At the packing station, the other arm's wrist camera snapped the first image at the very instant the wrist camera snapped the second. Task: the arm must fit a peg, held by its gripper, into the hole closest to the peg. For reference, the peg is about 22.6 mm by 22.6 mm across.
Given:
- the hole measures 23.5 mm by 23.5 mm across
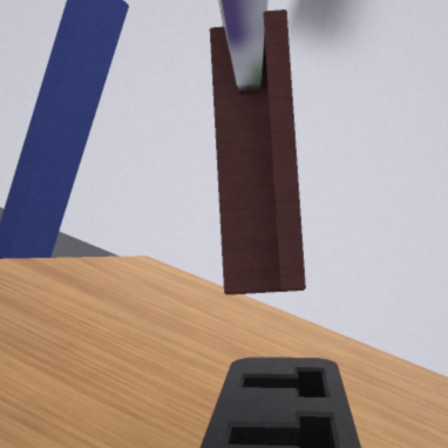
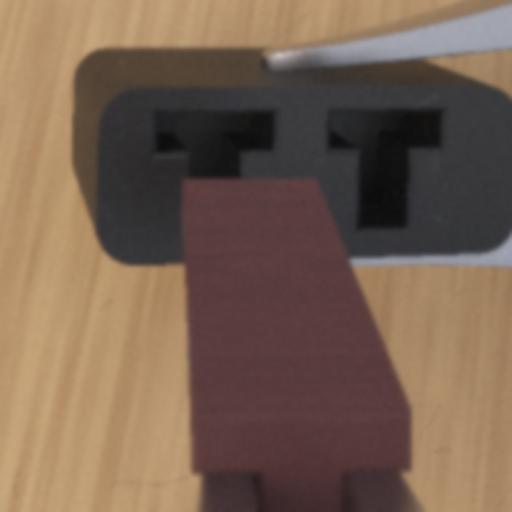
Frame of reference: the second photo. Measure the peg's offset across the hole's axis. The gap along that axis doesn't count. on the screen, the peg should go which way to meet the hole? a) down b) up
b
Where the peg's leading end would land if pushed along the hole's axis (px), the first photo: (265, 380)

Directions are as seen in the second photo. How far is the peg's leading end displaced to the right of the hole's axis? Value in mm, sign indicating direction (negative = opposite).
0
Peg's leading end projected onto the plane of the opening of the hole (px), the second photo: (216, 201)
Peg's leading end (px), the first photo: (264, 292)
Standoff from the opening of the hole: 26 mm
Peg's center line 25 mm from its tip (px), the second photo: (260, 303)
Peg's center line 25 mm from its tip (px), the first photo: (259, 206)
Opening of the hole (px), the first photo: (283, 380)

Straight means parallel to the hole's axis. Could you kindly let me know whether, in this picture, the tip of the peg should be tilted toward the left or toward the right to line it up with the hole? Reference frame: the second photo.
The tip should be tilted toward the left.

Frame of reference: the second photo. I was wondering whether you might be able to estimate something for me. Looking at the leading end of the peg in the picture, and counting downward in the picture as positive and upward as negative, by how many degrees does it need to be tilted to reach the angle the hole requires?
+3°

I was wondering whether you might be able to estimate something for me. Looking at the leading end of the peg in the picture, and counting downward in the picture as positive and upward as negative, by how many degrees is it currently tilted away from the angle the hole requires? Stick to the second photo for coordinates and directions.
-3°
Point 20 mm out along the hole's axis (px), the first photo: (282, 313)
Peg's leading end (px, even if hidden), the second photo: (248, 242)
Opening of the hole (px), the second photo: (215, 175)
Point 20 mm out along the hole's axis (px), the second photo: (239, 203)

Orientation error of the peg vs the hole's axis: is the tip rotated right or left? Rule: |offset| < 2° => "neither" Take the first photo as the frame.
Right
